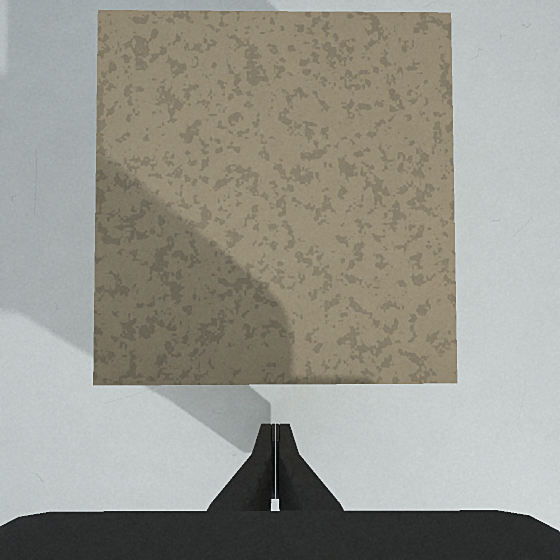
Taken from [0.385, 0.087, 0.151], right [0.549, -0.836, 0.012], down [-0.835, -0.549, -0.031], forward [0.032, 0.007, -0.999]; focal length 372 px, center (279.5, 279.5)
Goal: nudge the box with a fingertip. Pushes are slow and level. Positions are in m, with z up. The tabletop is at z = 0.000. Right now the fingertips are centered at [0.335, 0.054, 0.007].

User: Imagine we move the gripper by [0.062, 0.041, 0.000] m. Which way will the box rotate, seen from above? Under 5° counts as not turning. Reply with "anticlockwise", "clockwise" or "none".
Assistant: none

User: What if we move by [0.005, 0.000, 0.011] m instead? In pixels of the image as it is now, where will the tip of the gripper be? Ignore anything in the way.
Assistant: [282, 451]

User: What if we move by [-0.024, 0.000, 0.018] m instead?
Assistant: [234, 535]
